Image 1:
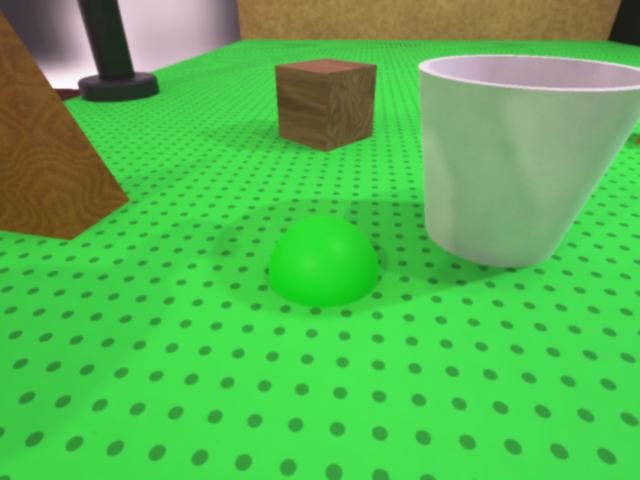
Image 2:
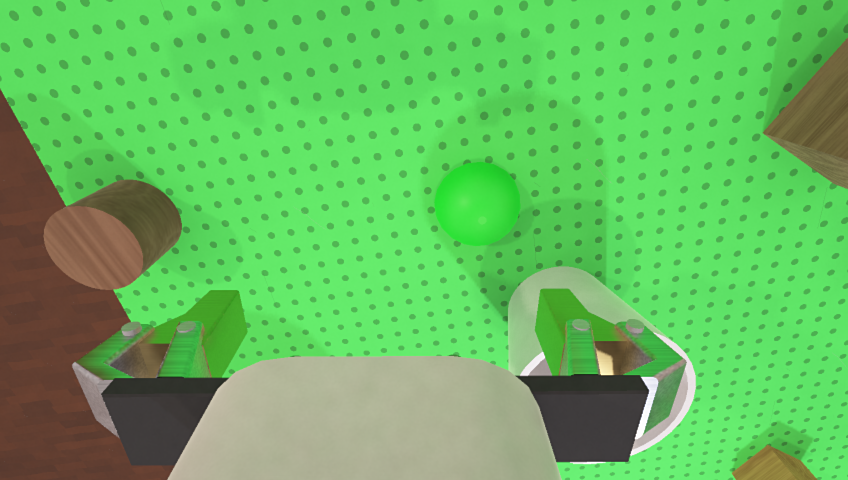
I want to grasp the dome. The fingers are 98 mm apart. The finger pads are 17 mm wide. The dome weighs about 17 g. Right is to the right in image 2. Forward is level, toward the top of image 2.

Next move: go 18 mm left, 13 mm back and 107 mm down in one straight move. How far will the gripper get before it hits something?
About 87 mm
